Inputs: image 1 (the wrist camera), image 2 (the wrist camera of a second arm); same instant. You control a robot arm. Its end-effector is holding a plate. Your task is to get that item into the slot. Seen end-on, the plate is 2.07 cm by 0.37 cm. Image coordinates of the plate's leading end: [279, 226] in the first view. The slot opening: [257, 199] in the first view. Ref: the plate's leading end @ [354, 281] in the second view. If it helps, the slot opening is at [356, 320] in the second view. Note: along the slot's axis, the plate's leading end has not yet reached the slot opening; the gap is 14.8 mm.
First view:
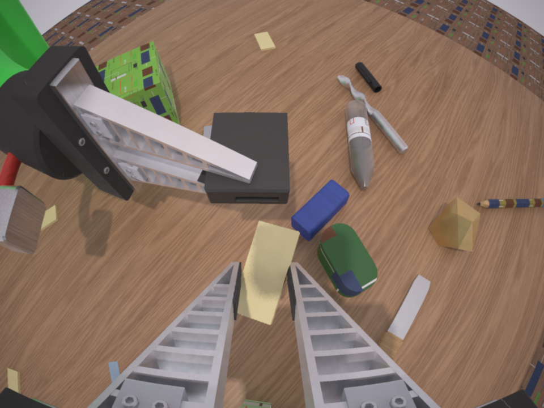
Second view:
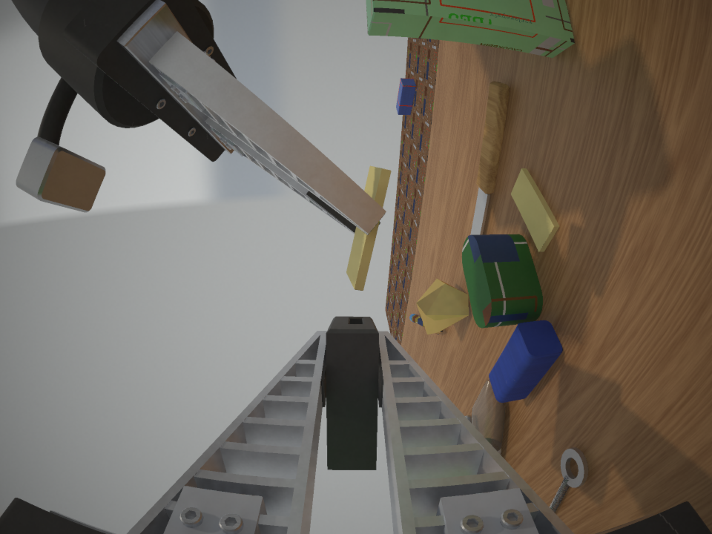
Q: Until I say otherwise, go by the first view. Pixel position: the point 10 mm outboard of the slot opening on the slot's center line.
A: [256, 217]
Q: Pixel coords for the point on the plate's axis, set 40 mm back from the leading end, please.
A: [255, 304]
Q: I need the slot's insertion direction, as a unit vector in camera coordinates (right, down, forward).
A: [0.00, -0.92, 0.39]
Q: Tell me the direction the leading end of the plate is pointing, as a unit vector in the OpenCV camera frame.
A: [0.29, -0.94, 0.18]
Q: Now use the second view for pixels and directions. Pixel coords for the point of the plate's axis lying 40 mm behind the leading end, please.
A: [376, 185]
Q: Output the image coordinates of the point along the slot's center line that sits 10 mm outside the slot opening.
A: [356, 294]
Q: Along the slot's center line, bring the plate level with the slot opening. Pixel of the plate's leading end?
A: [353, 317]
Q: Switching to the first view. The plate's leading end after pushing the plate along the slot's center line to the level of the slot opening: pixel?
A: [279, 198]
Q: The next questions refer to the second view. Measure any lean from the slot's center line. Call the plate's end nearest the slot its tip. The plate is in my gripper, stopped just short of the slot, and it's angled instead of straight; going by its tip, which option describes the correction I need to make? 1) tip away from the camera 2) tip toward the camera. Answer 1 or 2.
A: 2
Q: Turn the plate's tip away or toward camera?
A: toward
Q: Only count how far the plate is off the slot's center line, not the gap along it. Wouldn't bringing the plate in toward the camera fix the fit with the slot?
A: Yes
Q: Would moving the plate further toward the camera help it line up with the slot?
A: Yes
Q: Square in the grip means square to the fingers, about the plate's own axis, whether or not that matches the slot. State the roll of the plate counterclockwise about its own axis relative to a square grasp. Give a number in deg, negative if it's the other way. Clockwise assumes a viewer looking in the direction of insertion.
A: 14
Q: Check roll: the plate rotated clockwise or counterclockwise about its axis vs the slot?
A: Counterclockwise
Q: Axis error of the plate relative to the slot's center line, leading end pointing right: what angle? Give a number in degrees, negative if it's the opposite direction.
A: -12
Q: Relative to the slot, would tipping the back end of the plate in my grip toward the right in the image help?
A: No
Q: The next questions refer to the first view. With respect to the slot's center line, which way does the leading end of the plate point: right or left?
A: Right
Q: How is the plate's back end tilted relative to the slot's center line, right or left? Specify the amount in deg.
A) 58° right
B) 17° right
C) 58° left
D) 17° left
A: D
